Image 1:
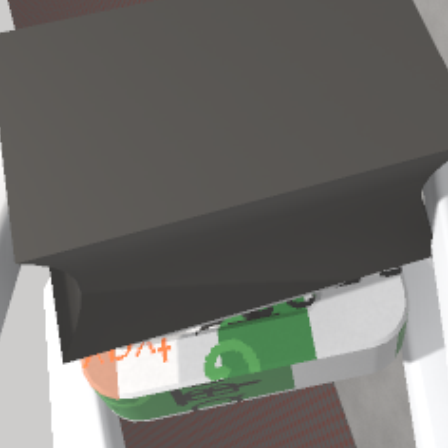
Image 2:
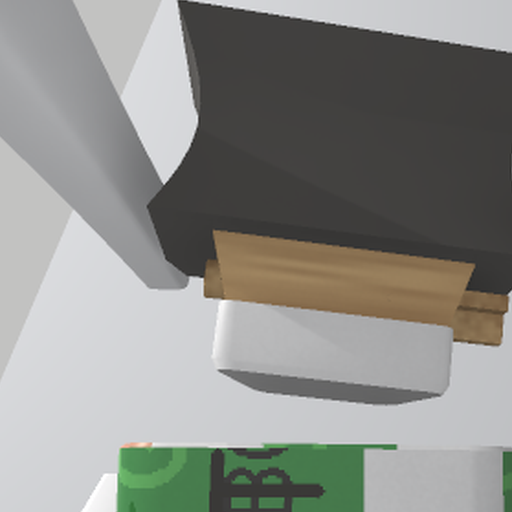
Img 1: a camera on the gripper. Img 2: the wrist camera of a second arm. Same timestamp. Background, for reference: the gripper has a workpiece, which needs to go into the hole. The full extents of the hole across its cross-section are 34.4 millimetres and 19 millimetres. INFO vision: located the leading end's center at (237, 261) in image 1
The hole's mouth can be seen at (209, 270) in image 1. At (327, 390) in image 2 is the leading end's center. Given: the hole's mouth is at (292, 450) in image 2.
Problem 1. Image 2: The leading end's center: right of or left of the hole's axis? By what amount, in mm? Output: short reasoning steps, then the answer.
Leading end at (327, 390), hole at (292, 450)
Gap along the axis ≈ 8.8 mm
Pushed straight in, it lands at (326, 449)
Its miss has a component of 34.1 px right
Scale that way ≈ 6.72 px/mm
Offset = 34.1 / 6.72 = 5.1 mm
So: Right, 5.1 mm

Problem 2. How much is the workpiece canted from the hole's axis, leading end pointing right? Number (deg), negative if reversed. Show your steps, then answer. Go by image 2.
Leading end at (327, 390)
30 mm back along its center line: (347, 201)
If it were straight, that would be at (331, 197)
The difference has a component of 16.5 px right
At about 6.49 px/mm, that's 16.5 / 6.49 = 2.5 mm
Its back end leans asin(2.5 / 30) = 5° that way, so its leading end points left
So: -5

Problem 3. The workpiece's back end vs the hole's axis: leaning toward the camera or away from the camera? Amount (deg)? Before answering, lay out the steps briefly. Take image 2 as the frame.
Leading end at (327, 390)
30 mm back along its center line: (347, 201)
If it were straight, that would be at (331, 197)
The difference has a component of 2.8 px away from the camera
At about 2.13 px/mm, that's 2.8 / 2.13 = 1.3 mm
Its back end leans asin(1.3 / 30) = 2° that way, so its leading end points toward the camera
So: Away, 2°

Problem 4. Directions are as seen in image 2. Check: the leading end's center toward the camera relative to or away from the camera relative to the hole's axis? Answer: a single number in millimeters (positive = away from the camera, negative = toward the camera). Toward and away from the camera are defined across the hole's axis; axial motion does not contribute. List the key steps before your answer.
Image 2: leading end at (327, 390), hole at (292, 450)
Image 1: leading end at (237, 261), hole at (209, 270)
Let g be the gap along the axis, d the offset away from image 2's camera, and s the offset to the right in image 2
s ≈ 5.1 mm
In image 2 it looks 9.0 mm out along the axis: 1.0 g - 0.05 d = 9.0
In image 1 it looks -0.2 mm out along the axis: 0.37 g + 0.92 d - 0.1 s = -0.2
Solving: g = 8.8 mm, d = -3.2 mm
So: -3.2

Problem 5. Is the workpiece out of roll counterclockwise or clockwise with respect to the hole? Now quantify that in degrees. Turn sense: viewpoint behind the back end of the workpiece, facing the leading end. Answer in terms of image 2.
Counterclockwise, 7°

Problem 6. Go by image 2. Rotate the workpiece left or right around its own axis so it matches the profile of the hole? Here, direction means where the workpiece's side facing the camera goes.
Left
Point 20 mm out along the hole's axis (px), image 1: (194, 224)
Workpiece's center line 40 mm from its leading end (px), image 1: (230, 129)
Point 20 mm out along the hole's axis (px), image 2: (295, 320)
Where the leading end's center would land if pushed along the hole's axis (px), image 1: (242, 280)

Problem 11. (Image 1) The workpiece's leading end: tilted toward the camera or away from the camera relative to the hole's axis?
Toward

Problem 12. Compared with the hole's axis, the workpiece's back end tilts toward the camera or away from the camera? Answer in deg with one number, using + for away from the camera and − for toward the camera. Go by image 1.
2
